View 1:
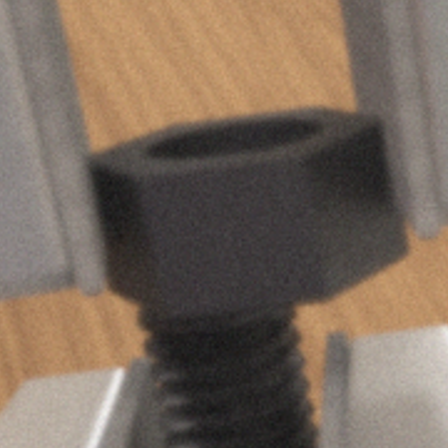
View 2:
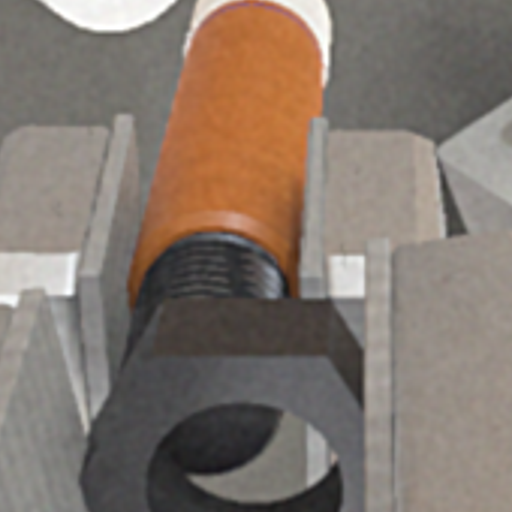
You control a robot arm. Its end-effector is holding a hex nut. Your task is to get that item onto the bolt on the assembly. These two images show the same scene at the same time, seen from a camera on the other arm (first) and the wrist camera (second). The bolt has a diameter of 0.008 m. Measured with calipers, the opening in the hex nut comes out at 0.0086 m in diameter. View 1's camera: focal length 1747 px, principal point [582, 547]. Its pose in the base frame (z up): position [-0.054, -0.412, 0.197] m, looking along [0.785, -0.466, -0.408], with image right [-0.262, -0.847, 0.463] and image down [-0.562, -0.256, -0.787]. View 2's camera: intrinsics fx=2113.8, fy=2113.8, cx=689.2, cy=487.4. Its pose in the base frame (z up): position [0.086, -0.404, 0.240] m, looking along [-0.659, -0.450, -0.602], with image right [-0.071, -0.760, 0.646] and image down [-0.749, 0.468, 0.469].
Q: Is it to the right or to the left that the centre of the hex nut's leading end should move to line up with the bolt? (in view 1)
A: left

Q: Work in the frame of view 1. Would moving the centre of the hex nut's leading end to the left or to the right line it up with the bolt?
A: left

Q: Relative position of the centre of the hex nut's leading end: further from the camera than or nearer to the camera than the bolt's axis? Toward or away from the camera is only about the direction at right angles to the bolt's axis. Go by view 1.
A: nearer
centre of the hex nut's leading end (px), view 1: [260, 277]
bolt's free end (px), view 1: [213, 297]
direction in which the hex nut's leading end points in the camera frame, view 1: [0.11, 0.91, 0.41]
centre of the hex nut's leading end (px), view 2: [253, 421]
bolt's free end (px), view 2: [199, 407]
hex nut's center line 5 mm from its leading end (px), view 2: [247, 470]
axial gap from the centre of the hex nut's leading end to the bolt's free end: 0.8 mm
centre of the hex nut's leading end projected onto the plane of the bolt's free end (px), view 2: [254, 414]
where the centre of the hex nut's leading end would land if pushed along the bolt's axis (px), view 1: [263, 293]
